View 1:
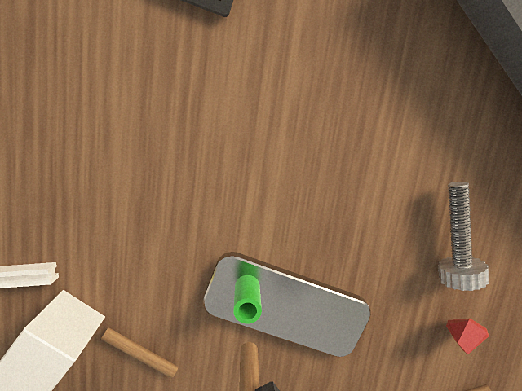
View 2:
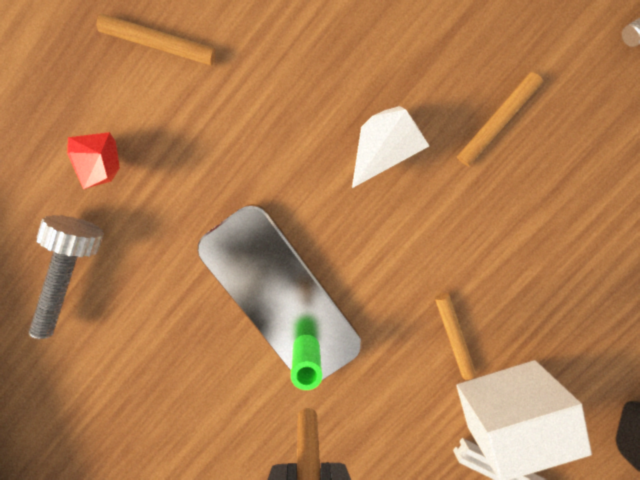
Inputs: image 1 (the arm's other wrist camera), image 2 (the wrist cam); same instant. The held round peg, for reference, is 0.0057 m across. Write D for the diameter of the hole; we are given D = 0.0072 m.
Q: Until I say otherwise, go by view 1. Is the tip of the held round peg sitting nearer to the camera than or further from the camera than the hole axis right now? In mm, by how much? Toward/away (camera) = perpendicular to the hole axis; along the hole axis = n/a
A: further, 0.6 mm
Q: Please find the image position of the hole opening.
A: (247, 311)
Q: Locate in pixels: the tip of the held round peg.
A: (249, 349)
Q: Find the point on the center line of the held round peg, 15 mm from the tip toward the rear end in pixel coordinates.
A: (249, 383)
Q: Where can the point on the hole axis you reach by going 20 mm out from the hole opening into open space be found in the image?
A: (247, 343)
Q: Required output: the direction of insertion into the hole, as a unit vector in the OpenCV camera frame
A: [-0.04, -0.23, 0.97]
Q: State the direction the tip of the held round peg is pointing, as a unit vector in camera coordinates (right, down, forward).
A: [-0.04, -0.23, 0.97]
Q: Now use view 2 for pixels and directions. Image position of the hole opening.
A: (306, 375)
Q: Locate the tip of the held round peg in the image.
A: (307, 416)
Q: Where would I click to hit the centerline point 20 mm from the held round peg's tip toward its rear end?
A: (308, 469)
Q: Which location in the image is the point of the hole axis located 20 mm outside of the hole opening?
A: (307, 412)
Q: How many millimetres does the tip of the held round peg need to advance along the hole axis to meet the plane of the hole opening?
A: 22.8 mm
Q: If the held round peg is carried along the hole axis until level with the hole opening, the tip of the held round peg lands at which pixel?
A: (306, 374)
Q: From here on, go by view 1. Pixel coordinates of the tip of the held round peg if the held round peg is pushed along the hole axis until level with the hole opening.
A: (248, 312)
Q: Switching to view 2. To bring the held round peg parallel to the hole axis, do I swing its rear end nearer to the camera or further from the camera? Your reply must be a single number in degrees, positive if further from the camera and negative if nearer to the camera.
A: 0.0
